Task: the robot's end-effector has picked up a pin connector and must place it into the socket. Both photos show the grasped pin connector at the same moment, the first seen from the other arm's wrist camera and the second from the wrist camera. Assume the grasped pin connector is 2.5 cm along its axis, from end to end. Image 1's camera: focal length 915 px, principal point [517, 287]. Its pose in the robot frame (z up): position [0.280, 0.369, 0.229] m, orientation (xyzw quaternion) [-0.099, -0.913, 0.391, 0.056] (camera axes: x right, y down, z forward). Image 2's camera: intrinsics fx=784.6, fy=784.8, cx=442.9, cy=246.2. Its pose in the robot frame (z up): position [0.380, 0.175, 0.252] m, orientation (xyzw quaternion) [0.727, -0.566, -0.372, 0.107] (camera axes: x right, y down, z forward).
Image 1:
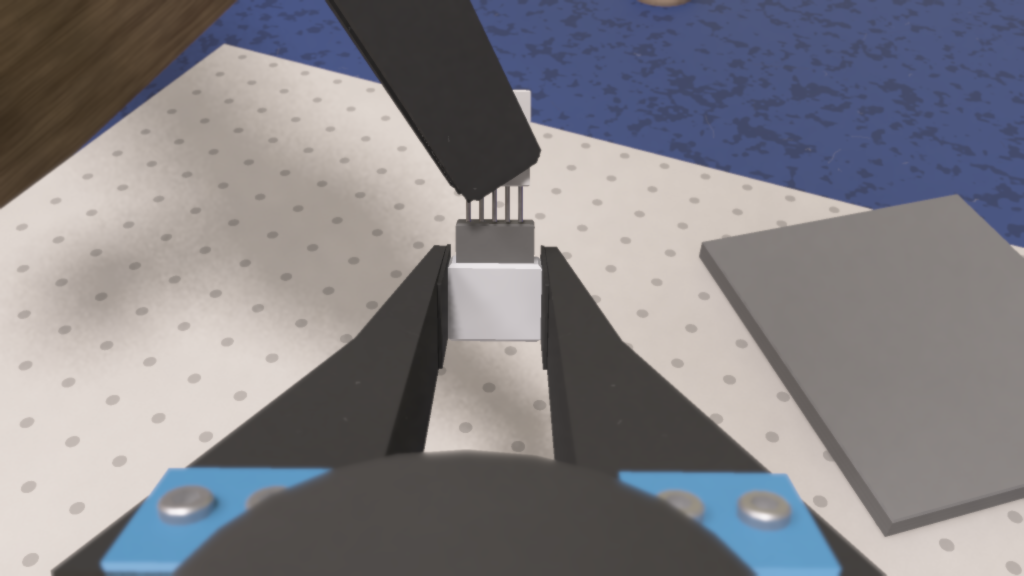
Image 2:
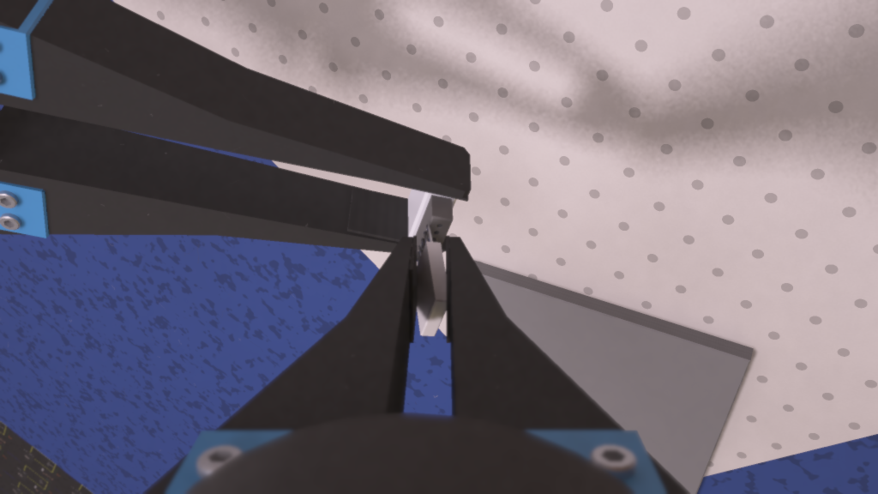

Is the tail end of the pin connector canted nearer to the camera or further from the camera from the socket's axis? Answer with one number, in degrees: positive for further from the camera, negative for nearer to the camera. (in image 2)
1.2
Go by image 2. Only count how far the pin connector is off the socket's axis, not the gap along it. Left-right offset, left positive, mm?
2.8 mm
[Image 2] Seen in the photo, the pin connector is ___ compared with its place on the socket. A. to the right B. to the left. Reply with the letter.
B
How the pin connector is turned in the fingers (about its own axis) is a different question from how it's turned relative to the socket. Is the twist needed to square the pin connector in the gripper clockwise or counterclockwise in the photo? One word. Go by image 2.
counterclockwise
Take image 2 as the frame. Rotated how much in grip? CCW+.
-15.8°
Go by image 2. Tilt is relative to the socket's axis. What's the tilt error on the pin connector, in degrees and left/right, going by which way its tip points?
5.6° left
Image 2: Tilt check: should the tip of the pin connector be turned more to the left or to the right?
right
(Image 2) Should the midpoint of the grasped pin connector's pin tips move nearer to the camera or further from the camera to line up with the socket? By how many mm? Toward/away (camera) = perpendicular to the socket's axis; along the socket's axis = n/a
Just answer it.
1.0 mm further
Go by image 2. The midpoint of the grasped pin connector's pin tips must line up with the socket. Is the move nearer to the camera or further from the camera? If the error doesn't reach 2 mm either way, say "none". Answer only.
none
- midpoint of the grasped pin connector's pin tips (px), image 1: [494, 221]
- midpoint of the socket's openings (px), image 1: [495, 221]
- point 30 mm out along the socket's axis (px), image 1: [496, 66]
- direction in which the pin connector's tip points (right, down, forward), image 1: [0.00, 0.99, 0.17]
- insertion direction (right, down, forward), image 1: [-0.01, 0.96, 0.27]
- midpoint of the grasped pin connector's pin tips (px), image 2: [422, 239]
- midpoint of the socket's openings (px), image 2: [433, 239]
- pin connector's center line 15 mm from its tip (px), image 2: [430, 285]
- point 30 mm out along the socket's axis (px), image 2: [437, 336]
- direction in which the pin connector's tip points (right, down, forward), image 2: [-0.13, -0.74, 0.66]
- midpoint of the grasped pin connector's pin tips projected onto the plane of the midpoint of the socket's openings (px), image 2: [422, 237]
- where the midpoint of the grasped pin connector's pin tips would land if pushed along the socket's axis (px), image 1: [494, 224]
